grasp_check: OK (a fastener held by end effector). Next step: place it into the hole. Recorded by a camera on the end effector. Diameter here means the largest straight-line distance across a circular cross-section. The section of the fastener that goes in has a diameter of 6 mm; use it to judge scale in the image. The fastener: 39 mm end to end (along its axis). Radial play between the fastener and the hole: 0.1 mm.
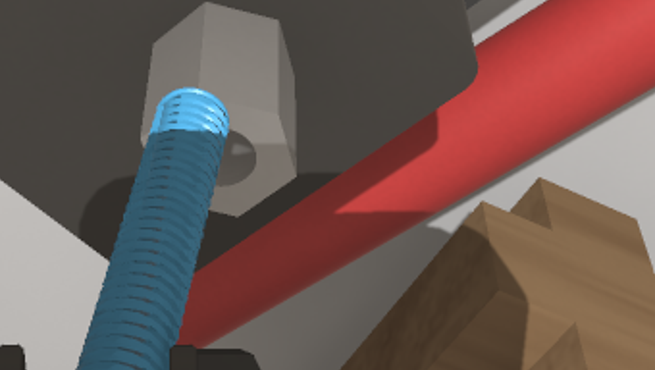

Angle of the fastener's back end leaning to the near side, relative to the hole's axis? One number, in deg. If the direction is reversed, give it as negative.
0.0
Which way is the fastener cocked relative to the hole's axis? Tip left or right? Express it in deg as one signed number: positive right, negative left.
6.5
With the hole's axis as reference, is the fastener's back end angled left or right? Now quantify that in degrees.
6.5° left
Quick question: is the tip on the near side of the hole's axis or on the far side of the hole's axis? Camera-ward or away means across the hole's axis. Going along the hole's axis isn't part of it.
near side
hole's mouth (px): (218, 157)
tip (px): (193, 115)
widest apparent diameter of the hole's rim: 76 px
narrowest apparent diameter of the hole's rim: 58 px
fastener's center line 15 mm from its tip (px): (158, 243)
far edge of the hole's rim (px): (216, 186)
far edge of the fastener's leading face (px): (191, 143)
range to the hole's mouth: 10.8 cm
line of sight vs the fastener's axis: 38.6°
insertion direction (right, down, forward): [0.08, -0.56, 0.82]
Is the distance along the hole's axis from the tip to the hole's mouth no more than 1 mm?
yes
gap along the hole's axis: 0.5 mm
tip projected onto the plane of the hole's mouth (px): (194, 111)
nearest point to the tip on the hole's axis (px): (218, 161)
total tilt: 6.5°
